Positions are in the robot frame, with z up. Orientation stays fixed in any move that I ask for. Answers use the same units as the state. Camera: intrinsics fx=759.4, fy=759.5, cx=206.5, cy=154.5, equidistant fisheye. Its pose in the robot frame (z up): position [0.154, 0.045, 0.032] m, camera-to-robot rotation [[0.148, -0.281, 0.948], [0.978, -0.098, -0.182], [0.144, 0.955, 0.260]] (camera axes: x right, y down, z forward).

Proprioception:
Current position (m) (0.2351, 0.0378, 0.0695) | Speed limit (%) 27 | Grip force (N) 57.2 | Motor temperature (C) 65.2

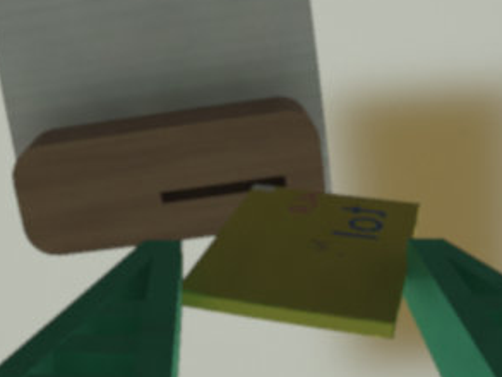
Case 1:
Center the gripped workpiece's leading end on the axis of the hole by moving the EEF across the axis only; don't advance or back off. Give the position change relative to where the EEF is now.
(-0.0024, -0.0166, 0.0081)

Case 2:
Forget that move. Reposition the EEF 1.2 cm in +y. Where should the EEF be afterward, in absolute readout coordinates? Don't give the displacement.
(0.2351, 0.0498, 0.0695)
